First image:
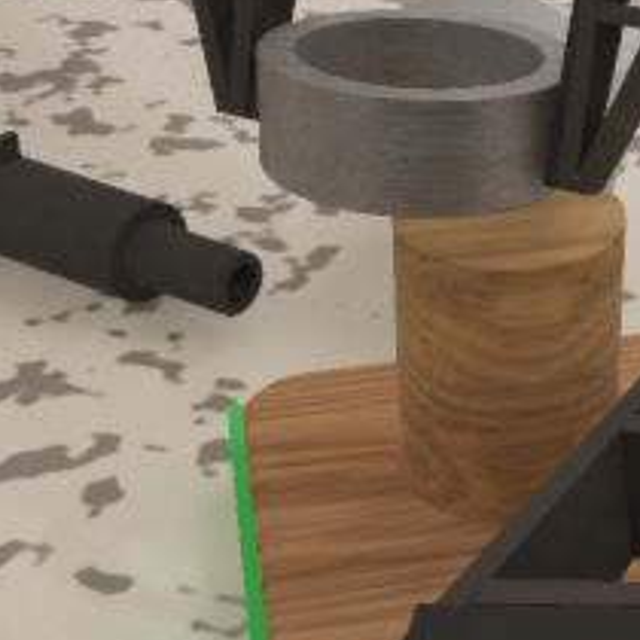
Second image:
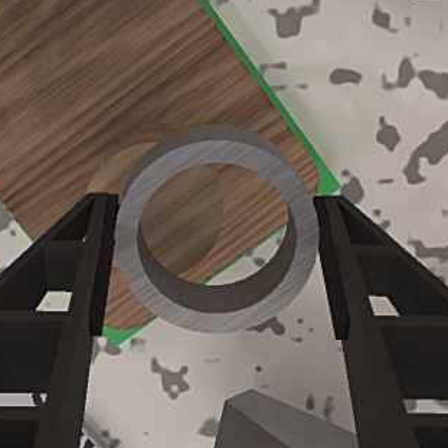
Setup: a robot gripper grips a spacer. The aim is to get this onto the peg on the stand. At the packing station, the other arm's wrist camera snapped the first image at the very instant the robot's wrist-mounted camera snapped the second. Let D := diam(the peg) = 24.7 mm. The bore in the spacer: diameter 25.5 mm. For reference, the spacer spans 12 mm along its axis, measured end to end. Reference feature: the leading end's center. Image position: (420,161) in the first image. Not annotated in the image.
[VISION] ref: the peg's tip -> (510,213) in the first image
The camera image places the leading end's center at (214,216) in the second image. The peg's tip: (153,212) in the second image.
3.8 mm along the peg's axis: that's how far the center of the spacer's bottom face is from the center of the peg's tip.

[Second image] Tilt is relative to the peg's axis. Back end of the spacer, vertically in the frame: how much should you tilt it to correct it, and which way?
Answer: 5°, up

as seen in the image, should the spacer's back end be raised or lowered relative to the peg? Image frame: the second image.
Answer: it should be raised.

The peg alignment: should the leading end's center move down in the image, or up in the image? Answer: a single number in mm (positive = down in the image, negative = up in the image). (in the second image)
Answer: 0
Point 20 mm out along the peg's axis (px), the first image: (512,38)
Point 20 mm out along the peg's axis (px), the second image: (147,239)
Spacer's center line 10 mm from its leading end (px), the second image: (216,235)
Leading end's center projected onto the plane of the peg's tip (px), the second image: (213,211)
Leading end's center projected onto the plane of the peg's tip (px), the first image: (420,193)

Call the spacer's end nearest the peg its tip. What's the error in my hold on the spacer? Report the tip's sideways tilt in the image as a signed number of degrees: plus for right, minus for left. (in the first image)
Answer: -2°

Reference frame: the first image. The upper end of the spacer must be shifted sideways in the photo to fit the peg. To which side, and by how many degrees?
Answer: Left, 2°
